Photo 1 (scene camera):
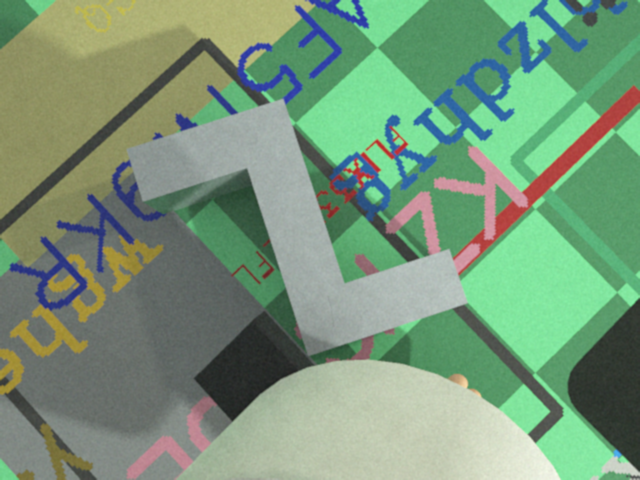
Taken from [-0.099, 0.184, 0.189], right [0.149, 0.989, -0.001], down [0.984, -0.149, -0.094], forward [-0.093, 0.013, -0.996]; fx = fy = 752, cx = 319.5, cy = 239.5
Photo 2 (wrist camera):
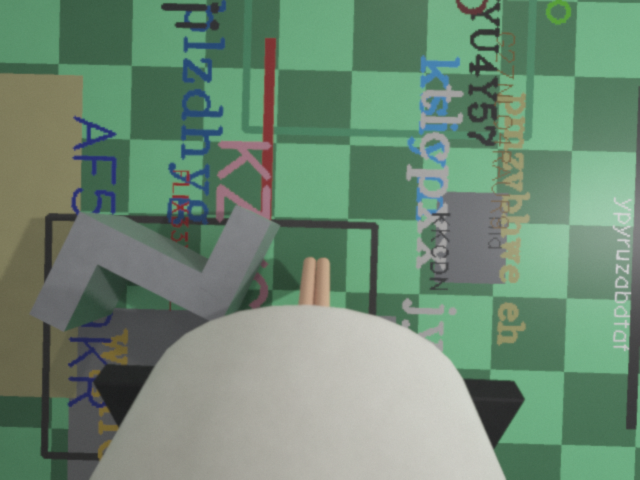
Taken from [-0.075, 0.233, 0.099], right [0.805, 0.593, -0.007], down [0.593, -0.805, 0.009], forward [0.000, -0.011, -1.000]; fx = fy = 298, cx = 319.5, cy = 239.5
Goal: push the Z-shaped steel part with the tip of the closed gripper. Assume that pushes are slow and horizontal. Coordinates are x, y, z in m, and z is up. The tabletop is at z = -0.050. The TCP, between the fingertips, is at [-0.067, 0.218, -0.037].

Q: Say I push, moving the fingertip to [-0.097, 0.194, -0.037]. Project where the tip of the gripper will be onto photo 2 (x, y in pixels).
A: [232, 276]

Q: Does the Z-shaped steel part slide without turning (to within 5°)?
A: Yes

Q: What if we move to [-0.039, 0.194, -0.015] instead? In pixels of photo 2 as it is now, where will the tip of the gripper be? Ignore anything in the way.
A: [337, 374]

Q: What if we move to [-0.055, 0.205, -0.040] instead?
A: [320, 312]
